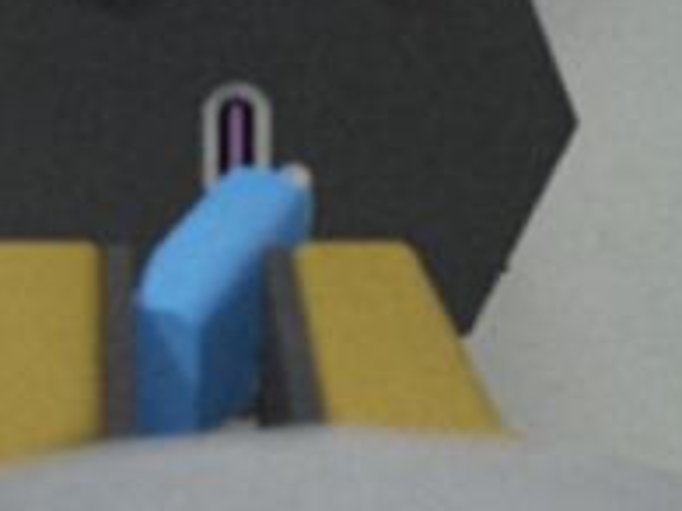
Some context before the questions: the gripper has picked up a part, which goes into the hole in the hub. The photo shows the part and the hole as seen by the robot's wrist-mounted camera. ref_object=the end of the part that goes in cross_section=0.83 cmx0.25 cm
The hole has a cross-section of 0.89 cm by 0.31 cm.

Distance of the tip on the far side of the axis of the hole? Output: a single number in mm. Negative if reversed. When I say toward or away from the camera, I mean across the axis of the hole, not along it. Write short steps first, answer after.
Tip at (295, 213), hole at (236, 147)
Gap along the axis ≈ 16.1 mm
Pushed straight in, it lands at (279, 129)
Its miss has a component of 10.1 px to the near side
Scale that way ≈ 11.26 px/mm
Offset = 10.1 / 11.26 = 0.9 mm
Answer: -0.9
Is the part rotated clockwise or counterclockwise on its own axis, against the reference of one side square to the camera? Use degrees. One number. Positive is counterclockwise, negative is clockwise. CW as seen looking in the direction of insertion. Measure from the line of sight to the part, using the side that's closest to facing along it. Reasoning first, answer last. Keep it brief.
Across its tip, its midline runs from (279, 210) to (311, 217)
Square to the camera, that would run from (282, 203) to (308, 224)
So it's rolled about 32° counterclockwise
Answer: 32
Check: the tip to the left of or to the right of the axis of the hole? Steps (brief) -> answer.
Tip at (295, 213), hole at (236, 147)
Gap along the axis ≈ 16.1 mm
Pushed straight in, it lands at (279, 129)
Its miss has a component of 45.0 px right
Scale that way ≈ 12.31 px/mm
Offset = 45.0 / 12.31 = 3.7 mm
Answer: Right
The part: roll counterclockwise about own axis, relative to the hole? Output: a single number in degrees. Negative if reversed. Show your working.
Across its tip, its midline runs from (279, 210) to (311, 217)
Matched to the hole, that would run from (279, 211) to (311, 216)
So it's rolled about 2° clockwise
Answer: -2
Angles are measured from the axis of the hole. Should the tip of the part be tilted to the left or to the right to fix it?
The tip should be tilted to the left.
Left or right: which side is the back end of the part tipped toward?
Left
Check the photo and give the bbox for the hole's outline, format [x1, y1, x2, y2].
[217, 96, 255, 196]
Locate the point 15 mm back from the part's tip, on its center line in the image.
(222, 304)
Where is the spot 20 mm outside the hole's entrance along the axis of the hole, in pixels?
(252, 256)
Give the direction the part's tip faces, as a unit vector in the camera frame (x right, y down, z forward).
[0.41, -0.42, 0.81]
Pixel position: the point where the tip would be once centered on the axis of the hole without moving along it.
(248, 232)
